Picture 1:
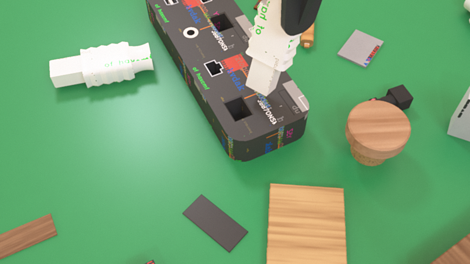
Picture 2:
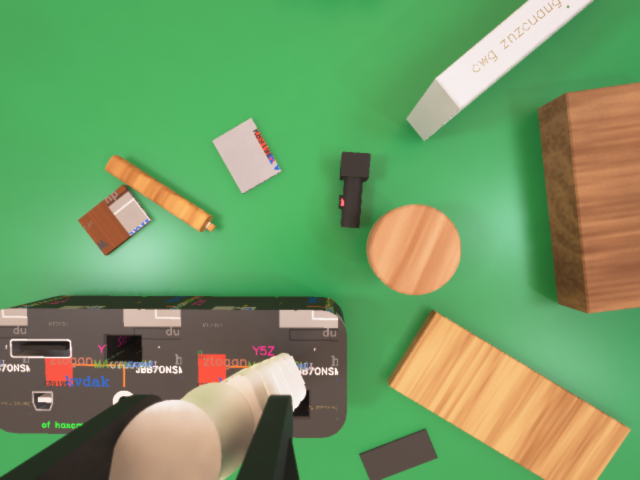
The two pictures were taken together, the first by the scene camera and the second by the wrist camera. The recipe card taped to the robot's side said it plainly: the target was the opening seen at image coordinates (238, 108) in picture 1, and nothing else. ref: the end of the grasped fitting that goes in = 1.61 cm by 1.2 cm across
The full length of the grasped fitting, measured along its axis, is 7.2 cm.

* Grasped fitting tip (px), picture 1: (260, 87)
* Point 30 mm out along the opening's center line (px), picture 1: (238, 78)
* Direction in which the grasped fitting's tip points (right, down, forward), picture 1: [-0.21, 0.75, 0.63]
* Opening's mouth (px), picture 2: (290, 404)
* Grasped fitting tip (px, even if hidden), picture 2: (282, 378)
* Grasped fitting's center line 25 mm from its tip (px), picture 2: (261, 393)
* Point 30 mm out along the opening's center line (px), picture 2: (279, 458)
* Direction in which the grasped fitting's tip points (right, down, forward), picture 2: [0.16, 0.27, 0.95]
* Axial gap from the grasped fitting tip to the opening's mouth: 9 mm
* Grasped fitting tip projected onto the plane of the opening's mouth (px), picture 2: (285, 367)
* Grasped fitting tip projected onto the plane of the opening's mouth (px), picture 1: (259, 96)

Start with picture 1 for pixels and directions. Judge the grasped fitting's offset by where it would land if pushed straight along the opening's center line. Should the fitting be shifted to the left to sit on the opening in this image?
Yes

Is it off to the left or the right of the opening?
right

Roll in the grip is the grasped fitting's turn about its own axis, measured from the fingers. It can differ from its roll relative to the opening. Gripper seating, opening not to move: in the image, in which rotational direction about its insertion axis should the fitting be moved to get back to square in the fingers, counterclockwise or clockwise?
Clockwise

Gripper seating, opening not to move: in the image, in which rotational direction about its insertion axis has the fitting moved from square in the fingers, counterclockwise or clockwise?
Counterclockwise

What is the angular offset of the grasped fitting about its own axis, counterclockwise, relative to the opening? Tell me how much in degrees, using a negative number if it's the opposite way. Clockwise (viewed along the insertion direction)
30

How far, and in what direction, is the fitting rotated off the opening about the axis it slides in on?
30 degrees counterclockwise

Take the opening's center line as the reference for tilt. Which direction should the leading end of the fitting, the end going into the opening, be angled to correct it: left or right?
right

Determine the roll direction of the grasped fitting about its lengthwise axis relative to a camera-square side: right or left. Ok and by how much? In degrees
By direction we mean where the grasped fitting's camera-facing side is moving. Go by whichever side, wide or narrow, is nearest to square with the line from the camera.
20° left

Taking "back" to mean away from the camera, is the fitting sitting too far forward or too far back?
too far back

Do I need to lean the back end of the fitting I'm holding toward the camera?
Yes.

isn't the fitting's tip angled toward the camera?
yes

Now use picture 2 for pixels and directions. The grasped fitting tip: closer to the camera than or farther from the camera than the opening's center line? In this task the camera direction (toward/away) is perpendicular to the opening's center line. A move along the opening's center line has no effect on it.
Closer

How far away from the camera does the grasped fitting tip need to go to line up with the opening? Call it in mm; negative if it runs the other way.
16
